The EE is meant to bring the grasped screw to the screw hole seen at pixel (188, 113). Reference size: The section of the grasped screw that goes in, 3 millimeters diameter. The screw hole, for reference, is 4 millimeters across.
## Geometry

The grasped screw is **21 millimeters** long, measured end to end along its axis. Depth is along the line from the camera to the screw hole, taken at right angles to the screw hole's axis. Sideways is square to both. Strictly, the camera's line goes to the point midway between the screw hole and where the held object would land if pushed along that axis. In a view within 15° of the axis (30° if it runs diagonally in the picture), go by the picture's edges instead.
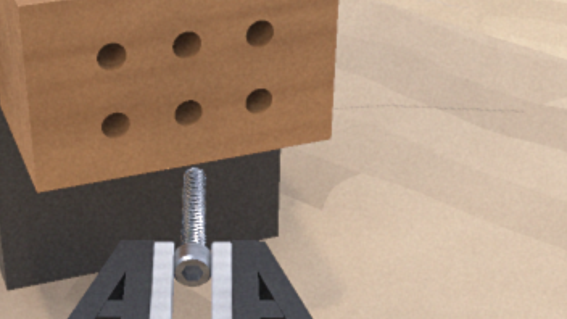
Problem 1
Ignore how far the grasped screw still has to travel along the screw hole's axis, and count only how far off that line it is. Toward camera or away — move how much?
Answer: 1 mm toward the camera.
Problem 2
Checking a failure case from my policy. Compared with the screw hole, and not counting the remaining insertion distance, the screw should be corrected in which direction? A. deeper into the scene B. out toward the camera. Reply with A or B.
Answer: B
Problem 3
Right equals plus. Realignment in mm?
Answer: 4 mm
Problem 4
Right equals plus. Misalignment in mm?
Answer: -4 mm
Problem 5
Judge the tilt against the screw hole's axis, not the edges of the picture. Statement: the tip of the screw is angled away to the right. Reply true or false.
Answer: true
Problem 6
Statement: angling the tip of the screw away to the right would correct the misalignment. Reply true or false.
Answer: false
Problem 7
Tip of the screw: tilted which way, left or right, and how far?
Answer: 17° to the right
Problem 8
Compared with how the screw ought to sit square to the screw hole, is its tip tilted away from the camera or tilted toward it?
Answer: Away from the camera
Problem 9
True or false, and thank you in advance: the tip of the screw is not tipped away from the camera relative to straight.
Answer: False
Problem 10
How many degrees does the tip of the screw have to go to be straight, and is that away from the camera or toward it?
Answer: 9°, toward the camera
